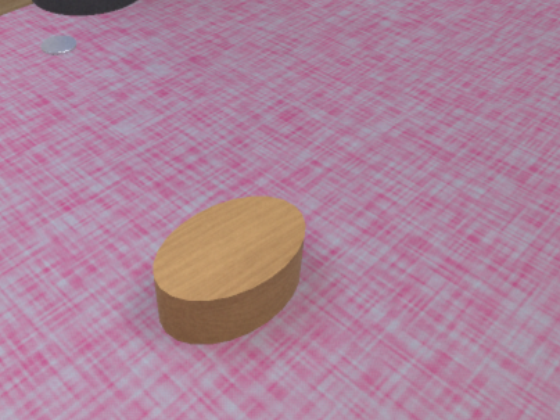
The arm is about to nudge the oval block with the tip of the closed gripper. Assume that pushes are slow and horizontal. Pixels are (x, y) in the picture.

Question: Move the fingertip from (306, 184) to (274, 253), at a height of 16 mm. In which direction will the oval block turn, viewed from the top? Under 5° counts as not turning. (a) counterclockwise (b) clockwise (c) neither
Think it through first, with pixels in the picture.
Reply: In the picture, it goes mostly down.
The center of mass is at (231, 267).
The push's line passes right of the center of mass.
Pushing down, right of the center of mass, turns it clockwise.
Answer: b
